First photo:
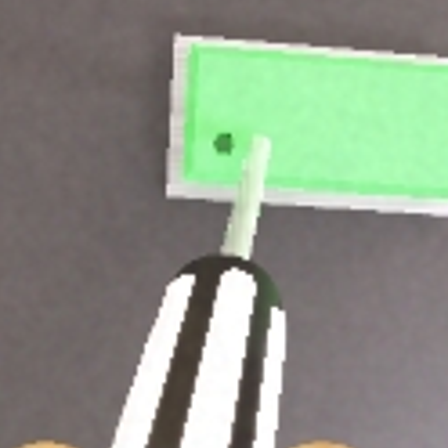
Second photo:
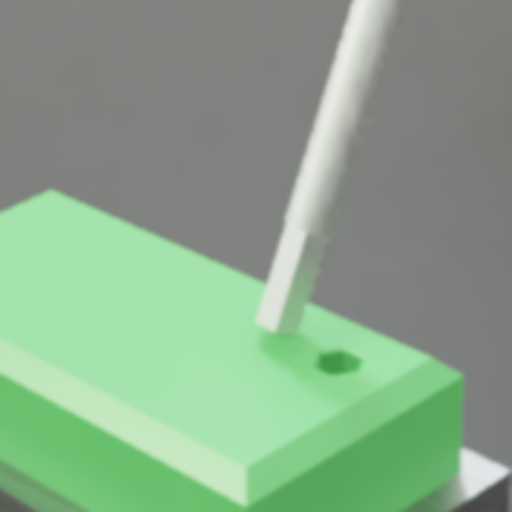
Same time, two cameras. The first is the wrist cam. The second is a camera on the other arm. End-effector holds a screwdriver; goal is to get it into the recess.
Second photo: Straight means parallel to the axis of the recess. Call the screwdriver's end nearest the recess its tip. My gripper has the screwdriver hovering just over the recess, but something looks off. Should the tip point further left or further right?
Further right.

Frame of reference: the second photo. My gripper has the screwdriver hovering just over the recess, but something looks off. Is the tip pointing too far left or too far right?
Too far left.

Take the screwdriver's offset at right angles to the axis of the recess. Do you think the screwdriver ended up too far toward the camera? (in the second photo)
No

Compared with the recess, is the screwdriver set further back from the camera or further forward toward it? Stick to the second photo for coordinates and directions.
Further back

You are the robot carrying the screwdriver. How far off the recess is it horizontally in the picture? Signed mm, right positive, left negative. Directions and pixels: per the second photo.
-5 mm

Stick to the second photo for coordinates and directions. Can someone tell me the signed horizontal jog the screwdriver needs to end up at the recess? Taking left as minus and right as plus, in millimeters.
+5 mm

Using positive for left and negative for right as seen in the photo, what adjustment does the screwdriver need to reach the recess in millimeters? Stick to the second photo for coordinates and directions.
-5 mm

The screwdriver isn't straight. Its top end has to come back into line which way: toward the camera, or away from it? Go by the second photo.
toward

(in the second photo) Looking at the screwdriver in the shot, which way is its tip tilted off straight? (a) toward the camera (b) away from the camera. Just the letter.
a
